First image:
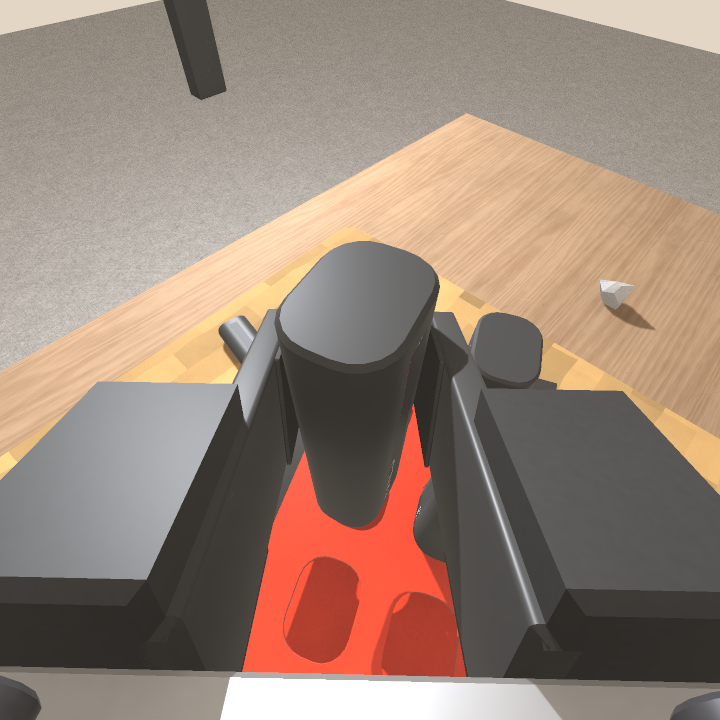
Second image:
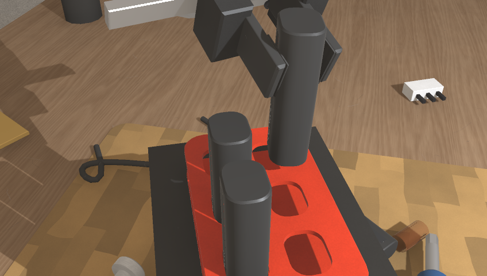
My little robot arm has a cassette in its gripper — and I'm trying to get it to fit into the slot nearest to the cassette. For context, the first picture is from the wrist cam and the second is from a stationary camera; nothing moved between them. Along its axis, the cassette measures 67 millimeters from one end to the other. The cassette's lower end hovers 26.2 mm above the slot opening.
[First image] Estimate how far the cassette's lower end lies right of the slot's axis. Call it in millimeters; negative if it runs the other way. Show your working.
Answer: Tip at (357, 479), slot at (361, 489)
Gap along the axis ≈ 26.2 mm
Pushed straight in, it lands at (356, 505)
Its miss has a component of 3.9 px left
Scale that way ≈ 3.09 px/mm
Offset = 3.9 / 3.09 = 1.3 mm
So: -1.3
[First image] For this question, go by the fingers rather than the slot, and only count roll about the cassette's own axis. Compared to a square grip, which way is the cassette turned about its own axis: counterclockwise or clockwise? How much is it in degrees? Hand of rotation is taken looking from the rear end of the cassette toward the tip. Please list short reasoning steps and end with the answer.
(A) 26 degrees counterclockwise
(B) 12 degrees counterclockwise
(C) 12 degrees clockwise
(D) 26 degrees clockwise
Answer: Across its tip, its midline runs from (330, 465) to (385, 493)
Square in the fingers, that would run from (326, 478) to (388, 480)
So it's rolled about 26° clockwise
So: D
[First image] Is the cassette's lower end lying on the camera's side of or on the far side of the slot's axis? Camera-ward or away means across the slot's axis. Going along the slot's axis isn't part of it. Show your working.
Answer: The first image: tip at (357, 479), slot at (361, 489)
The second image: tip at (286, 150), slot at (286, 197)
Let g be the gap along the axis, d the offset away from the first image's camera, and s the offset to the right in the first image
s ≈ -1.3 mm
In the first image it looks 2.3 mm out along the axis: 0.28 g + 0.96 d + 0.02 s = 2.3
In the second image it looks 22.2 mm out along the axis: 0.71 g - 0.59 d - 0.38 s = 22.2
Solving: g = 26.2 mm, d = -5.2 mm
So: Camera's side
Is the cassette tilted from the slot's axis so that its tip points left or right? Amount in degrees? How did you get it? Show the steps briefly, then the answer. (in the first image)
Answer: Tip at (357, 479)
50 mm back along its center line: (359, 369)
If it were straight, that would be at (363, 381)
The difference has a component of 4.6 px left
At about 6.16 px/mm, that's 4.6 / 6.16 = 0.7 mm
Its rear end leans asin(0.7 / 50) = 1° that way, so its tip points right
So: 1 degree right
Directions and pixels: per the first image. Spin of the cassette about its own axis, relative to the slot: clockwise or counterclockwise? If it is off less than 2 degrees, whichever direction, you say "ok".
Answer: Clockwise
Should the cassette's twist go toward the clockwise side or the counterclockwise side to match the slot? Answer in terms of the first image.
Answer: counterclockwise
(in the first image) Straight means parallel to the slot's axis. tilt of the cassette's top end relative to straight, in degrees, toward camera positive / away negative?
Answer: -3°
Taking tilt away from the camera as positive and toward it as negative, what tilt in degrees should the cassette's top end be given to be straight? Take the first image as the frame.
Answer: -3°
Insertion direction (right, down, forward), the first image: [-0.02, 0.58, 0.82]
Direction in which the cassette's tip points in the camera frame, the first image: [0.00, 0.62, 0.79]
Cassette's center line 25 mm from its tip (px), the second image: (291, 107)
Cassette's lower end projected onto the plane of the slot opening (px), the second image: (283, 190)
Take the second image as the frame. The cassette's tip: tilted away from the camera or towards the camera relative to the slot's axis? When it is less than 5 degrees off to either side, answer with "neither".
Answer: neither
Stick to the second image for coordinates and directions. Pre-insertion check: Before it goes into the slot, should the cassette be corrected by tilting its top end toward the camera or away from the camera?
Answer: Its top end should be tilted 2° away from the camera.
